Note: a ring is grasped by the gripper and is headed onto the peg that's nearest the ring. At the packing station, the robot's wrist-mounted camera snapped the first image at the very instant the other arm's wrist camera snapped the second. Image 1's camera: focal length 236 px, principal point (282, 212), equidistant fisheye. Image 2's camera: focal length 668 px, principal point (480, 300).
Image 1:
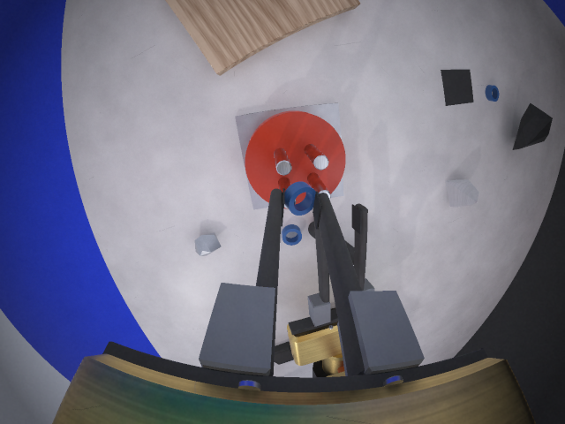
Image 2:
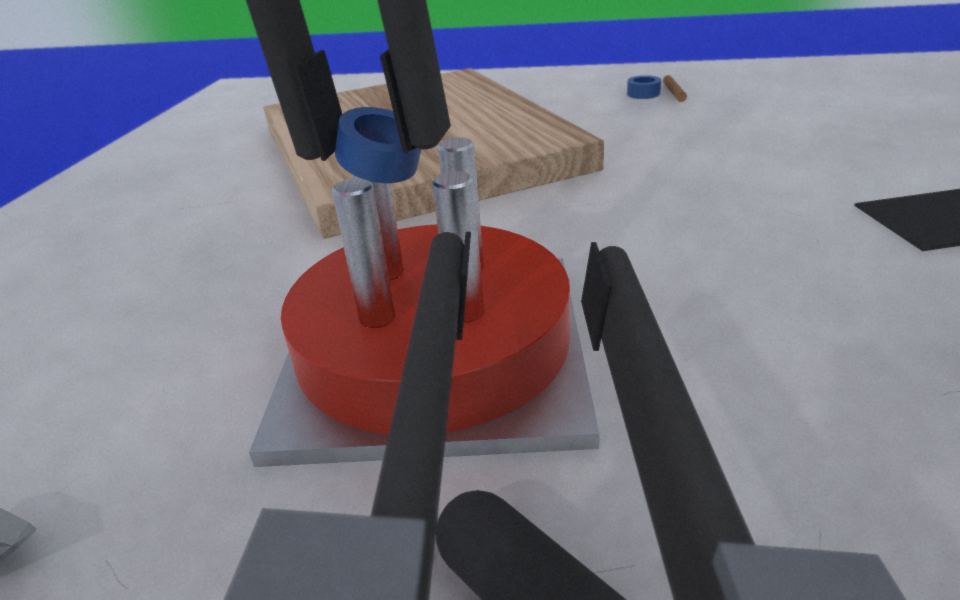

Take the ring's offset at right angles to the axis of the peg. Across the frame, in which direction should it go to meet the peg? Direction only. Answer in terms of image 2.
left
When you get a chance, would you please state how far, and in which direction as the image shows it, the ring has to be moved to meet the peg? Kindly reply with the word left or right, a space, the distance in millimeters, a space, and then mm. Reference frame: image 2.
left 7 mm
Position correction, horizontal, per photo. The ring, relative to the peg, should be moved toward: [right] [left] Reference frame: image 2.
Left
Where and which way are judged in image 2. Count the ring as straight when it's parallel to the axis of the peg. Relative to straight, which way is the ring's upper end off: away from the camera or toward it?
Its upper end is off toward the camera.
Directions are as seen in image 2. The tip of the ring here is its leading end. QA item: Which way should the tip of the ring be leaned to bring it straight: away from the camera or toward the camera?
The tip should be leaned 13° toward the camera.
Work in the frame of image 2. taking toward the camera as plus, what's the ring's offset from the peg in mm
-5 mm
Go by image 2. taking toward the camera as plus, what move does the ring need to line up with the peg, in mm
+5 mm
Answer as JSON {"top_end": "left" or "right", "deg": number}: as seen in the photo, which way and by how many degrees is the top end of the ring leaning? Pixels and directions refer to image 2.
{"top_end": "right", "deg": 17}
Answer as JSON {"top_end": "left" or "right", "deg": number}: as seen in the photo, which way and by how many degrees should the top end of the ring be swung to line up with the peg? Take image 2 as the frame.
{"top_end": "left", "deg": 17}
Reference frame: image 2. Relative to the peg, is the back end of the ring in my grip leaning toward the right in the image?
Yes
